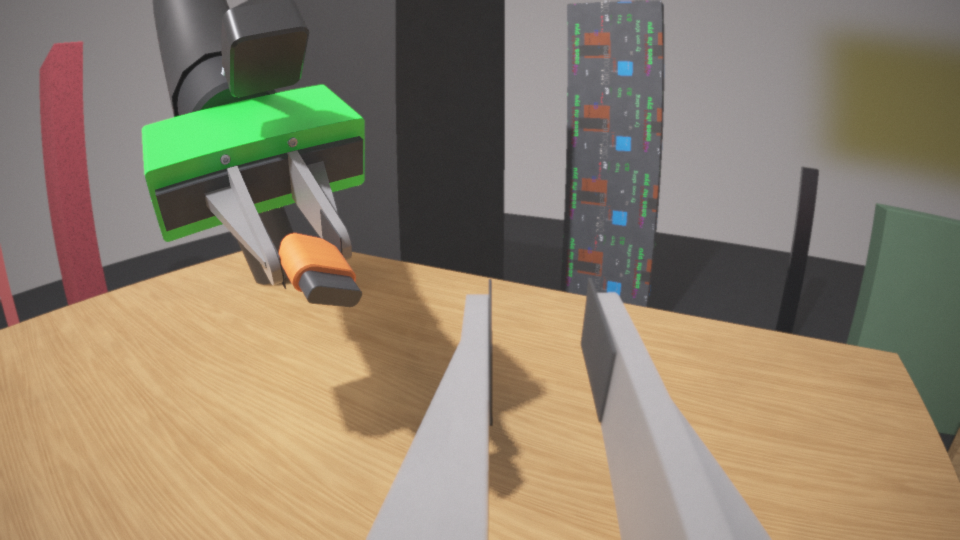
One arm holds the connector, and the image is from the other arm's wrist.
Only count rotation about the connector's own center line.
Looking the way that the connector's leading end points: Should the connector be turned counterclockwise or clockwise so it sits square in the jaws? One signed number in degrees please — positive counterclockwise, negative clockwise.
-31.1

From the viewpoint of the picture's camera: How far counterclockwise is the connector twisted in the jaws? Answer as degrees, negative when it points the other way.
-31.1
